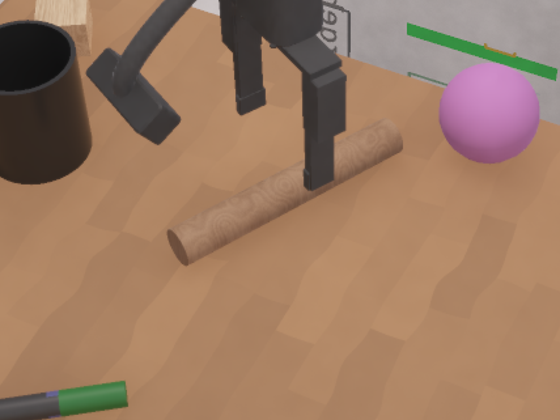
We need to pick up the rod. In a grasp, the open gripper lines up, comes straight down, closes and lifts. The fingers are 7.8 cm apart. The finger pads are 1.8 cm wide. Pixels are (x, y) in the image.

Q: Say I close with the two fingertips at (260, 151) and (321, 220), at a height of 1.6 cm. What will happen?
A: It's held firmly, and lifts cleanly.
